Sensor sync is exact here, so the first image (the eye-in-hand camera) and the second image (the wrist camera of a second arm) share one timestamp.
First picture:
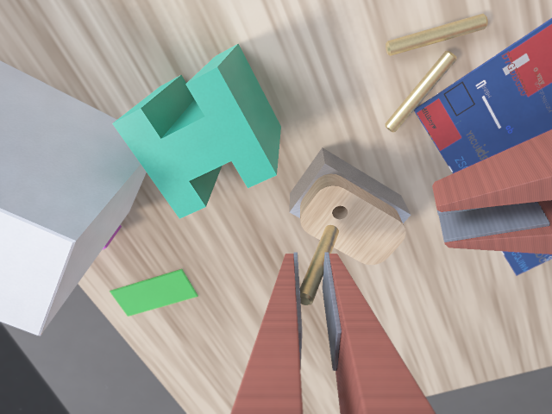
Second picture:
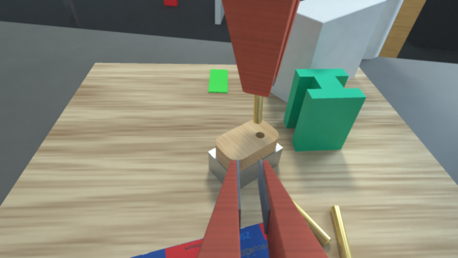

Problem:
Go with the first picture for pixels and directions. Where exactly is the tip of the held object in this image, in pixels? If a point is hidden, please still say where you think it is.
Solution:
x=332, y=229
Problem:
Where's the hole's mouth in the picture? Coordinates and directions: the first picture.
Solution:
x=339, y=212
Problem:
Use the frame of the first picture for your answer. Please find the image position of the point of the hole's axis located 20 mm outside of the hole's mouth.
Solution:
x=345, y=238
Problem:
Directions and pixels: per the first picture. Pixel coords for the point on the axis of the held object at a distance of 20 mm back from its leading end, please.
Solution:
x=319, y=263
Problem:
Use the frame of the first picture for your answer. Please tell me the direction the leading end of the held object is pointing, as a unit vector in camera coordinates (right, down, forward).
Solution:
[0.34, -0.58, 0.74]
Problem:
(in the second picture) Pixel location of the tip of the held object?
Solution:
x=257, y=123
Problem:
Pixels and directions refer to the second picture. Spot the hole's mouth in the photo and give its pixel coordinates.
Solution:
x=260, y=135
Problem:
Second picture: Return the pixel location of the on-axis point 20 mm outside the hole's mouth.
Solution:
x=264, y=112
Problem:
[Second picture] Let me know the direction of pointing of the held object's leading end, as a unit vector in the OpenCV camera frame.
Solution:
[0.00, 0.93, 0.38]
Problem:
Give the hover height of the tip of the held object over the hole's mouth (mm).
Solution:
7.1 mm
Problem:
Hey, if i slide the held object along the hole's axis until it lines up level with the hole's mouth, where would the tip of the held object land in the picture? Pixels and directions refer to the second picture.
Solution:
x=256, y=130
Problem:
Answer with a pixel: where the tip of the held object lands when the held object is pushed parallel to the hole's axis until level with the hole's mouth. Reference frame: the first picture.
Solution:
x=331, y=220
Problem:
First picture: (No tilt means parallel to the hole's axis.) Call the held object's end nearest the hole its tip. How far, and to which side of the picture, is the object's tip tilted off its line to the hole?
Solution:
20° to the right
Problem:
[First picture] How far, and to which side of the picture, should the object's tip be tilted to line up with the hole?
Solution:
20° to the left
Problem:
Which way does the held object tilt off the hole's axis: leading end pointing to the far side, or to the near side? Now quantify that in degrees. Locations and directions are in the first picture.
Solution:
Near side, 6 degrees
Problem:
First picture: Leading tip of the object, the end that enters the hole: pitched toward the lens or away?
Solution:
Toward the lens
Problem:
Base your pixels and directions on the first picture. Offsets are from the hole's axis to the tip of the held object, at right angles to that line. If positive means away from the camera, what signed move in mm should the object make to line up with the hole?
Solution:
-3.0 mm
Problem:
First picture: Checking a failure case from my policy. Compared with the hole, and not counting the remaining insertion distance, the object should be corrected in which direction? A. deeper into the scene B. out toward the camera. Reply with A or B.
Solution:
B
